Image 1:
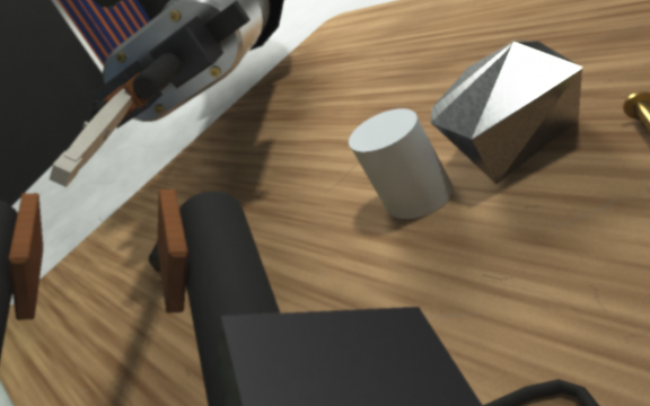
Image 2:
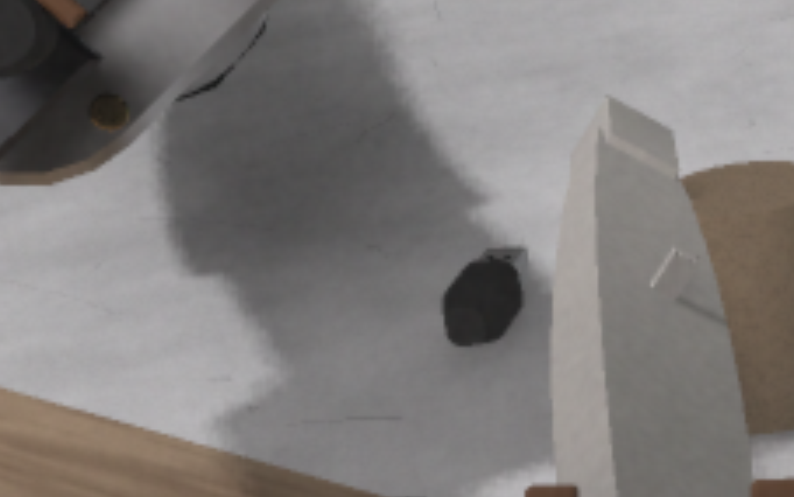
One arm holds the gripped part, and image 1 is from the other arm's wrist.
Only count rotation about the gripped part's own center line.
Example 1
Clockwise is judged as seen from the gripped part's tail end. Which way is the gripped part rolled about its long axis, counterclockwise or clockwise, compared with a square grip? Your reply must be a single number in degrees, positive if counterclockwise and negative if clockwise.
-32
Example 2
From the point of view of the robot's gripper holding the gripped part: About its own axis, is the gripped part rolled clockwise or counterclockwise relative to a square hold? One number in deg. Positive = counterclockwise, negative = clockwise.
-32
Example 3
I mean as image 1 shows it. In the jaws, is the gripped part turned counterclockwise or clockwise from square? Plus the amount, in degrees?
counterclockwise, 32°
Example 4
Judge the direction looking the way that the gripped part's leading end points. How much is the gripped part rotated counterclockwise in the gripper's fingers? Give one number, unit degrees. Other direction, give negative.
-32
